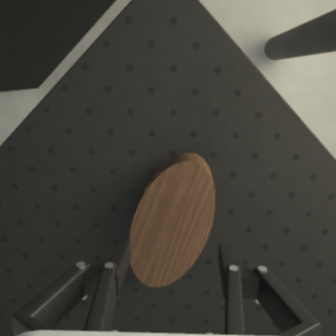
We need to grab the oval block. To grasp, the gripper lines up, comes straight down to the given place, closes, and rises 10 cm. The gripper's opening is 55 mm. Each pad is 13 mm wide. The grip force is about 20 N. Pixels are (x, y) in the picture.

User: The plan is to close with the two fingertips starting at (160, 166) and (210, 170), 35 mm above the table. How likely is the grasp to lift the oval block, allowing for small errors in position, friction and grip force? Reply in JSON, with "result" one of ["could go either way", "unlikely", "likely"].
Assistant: {"result": "unlikely"}
